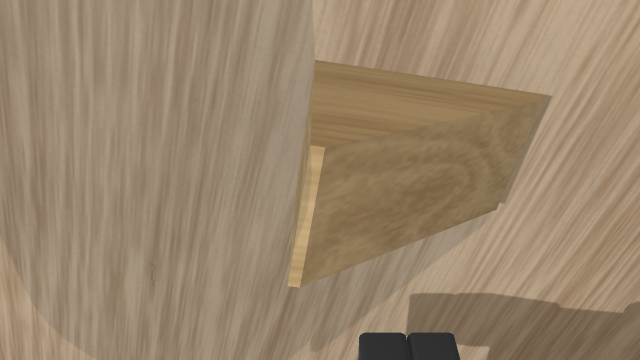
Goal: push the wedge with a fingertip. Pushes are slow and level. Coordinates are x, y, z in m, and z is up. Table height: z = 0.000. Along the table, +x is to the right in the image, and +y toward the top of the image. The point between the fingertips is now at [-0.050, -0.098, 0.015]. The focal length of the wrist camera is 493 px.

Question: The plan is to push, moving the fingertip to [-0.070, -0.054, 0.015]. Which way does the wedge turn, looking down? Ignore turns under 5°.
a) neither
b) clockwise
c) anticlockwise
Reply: b
